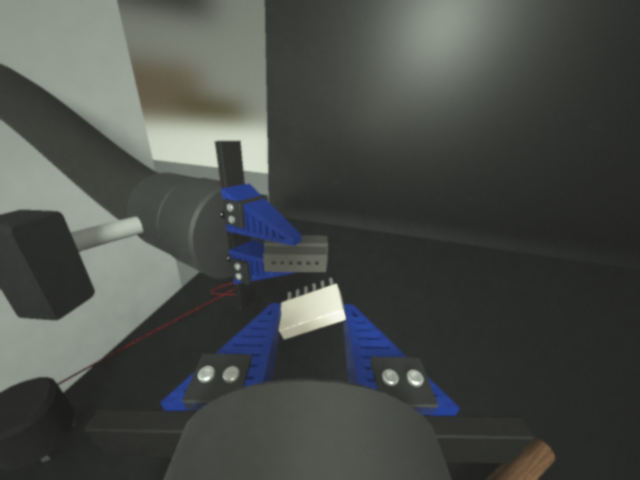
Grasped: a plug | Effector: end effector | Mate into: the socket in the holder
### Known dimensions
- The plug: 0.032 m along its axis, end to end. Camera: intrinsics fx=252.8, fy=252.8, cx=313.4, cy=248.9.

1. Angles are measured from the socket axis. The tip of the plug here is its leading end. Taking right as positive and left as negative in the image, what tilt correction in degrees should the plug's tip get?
2°
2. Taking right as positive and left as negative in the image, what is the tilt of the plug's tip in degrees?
-2°
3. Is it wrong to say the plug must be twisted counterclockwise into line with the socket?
Yes
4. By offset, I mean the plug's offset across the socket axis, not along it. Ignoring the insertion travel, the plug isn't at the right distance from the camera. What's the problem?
It's too far from the camera.
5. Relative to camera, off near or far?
Far
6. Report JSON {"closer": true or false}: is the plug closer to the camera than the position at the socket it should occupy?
{"closer": false}
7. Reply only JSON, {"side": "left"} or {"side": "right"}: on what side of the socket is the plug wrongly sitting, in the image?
{"side": "right"}
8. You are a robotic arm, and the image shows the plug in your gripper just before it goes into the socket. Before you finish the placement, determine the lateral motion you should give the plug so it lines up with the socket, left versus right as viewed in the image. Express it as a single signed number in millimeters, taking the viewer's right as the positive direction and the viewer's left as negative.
-9.4 mm
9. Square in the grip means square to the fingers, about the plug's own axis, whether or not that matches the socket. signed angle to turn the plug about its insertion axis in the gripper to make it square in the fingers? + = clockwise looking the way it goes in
+22°
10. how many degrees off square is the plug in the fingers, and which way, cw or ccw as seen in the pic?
22° ccw
